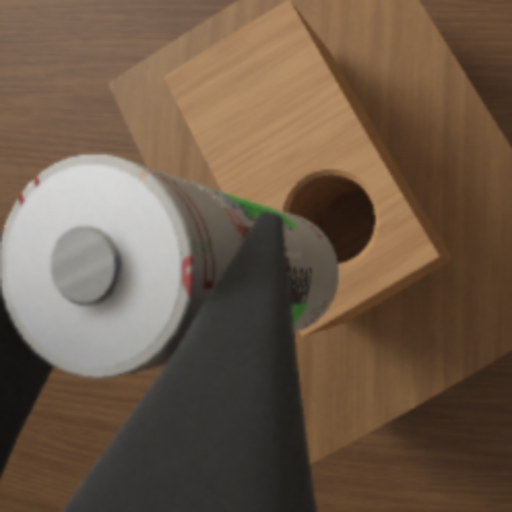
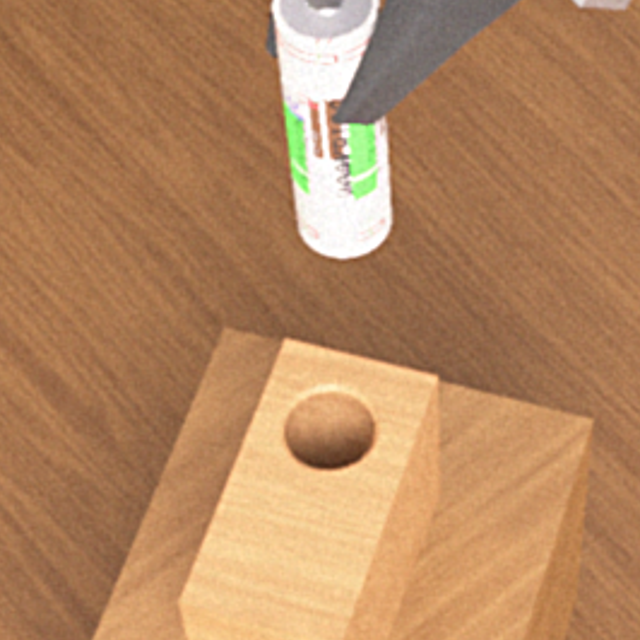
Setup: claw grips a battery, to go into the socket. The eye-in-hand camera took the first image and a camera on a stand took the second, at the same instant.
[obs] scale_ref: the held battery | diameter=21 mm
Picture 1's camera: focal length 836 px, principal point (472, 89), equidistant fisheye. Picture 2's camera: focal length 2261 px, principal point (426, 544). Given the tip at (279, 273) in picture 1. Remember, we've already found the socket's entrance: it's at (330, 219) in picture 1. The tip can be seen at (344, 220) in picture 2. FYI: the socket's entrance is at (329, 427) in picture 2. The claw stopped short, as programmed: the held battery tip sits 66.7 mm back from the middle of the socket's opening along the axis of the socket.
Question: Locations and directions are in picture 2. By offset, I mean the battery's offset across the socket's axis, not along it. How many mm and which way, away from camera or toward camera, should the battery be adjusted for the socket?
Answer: 12.4 mm toward the camera.
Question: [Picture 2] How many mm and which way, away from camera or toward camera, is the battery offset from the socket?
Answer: 12.4 mm away from the camera.
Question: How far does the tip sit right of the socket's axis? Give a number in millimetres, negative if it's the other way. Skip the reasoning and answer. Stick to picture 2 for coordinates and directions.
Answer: 7.8
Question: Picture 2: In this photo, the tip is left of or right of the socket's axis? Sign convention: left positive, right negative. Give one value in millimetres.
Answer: -7.8
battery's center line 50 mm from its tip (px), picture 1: (169, 269)
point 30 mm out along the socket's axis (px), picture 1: (301, 210)
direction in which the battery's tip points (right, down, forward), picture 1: [0.03, 0.22, 0.98]
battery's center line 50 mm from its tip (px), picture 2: (331, 70)
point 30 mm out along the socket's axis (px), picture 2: (322, 359)
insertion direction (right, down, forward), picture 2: [0.01, 0.49, 0.87]
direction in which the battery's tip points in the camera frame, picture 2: [0.02, 0.49, 0.87]
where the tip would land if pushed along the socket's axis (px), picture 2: (356, 383)
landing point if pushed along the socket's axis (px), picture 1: (350, 273)
